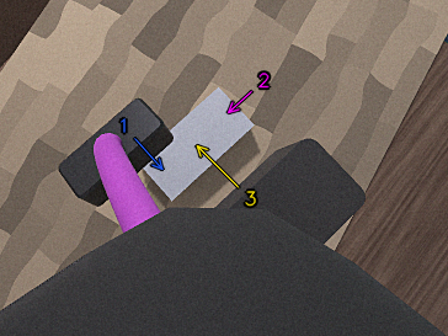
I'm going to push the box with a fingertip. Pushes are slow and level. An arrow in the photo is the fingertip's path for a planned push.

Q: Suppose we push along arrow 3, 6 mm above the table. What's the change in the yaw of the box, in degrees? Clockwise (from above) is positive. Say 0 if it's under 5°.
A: 0
